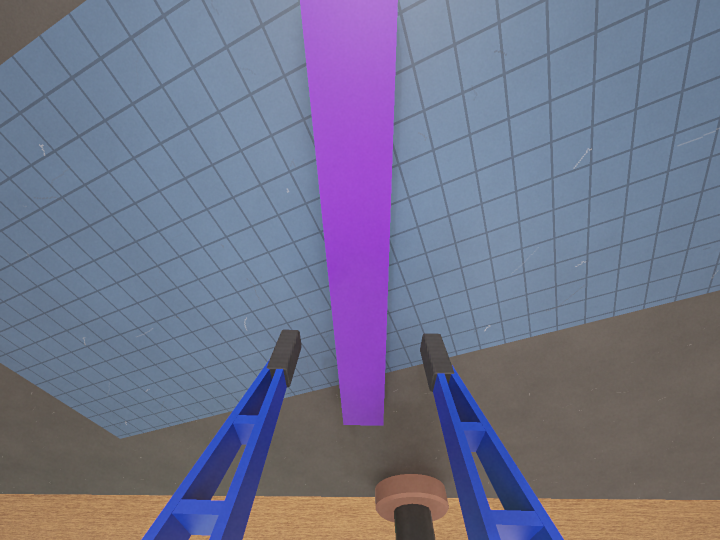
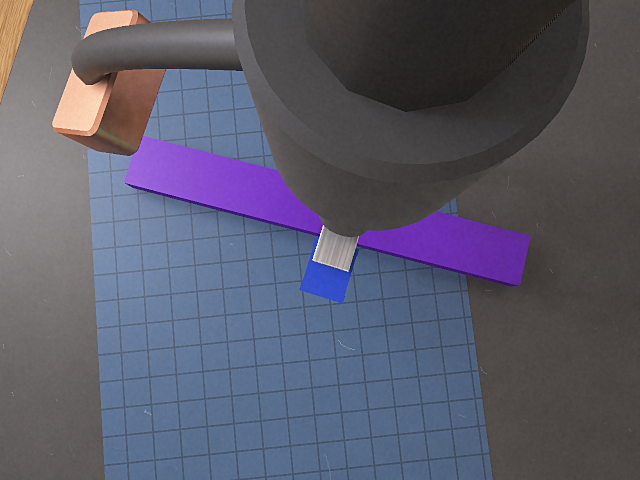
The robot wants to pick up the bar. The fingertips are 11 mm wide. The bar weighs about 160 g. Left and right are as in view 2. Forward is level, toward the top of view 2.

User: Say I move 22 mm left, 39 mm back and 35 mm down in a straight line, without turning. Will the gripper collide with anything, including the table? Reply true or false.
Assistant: true
